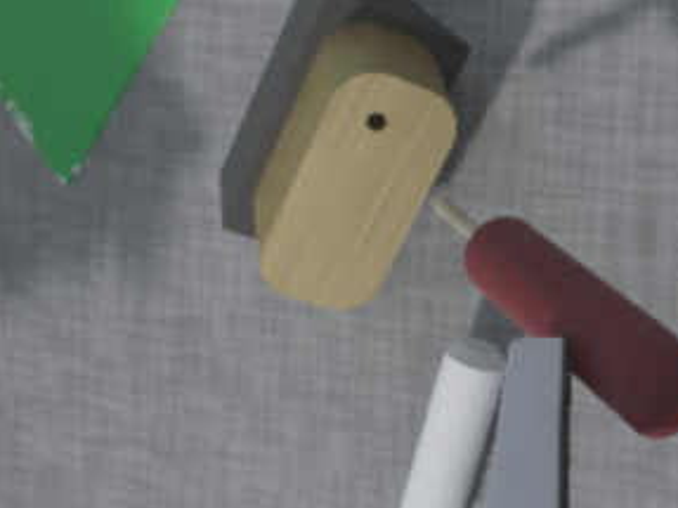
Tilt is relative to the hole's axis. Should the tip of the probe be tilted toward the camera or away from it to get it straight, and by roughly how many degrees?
Toward the camera, 9°
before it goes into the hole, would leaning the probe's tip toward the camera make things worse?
no
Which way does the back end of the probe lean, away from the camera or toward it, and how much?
Toward the camera, 9 degrees.
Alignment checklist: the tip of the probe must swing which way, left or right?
right
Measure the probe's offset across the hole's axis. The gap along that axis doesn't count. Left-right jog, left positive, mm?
4.9 mm
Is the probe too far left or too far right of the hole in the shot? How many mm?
Right, 4.9 mm
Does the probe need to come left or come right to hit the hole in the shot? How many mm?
Left, 4.9 mm
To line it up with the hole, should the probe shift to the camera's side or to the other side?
the camera's side
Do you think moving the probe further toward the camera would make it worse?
No
